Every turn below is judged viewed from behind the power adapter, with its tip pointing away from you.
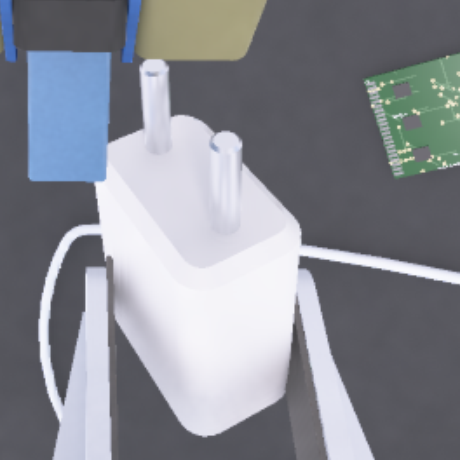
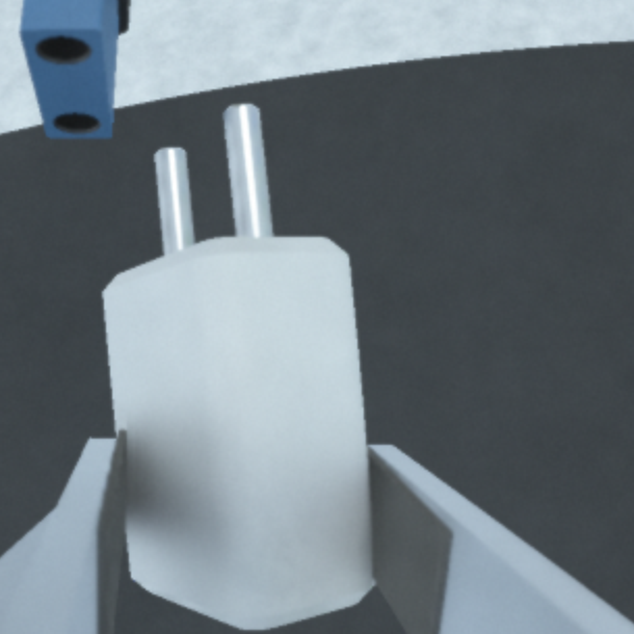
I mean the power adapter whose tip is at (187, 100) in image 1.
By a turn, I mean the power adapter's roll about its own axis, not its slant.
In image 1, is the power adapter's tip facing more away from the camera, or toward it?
toward
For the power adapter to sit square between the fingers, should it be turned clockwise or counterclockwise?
counterclockwise
